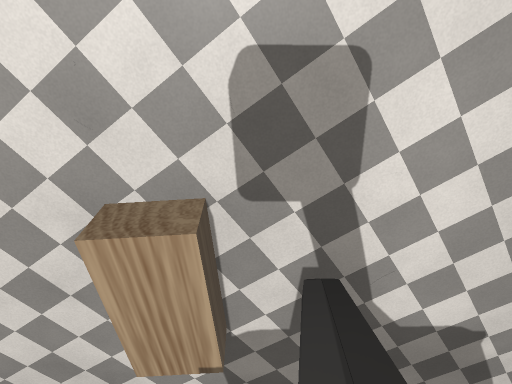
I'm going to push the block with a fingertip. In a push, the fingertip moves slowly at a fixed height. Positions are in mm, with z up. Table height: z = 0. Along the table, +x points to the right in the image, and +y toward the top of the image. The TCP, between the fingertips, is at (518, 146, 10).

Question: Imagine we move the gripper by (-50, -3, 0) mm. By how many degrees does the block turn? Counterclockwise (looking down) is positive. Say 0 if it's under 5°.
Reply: 0

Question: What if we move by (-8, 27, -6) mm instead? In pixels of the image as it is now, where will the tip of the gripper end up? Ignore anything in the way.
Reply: (299, 216)

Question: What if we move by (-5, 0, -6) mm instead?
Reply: (303, 274)
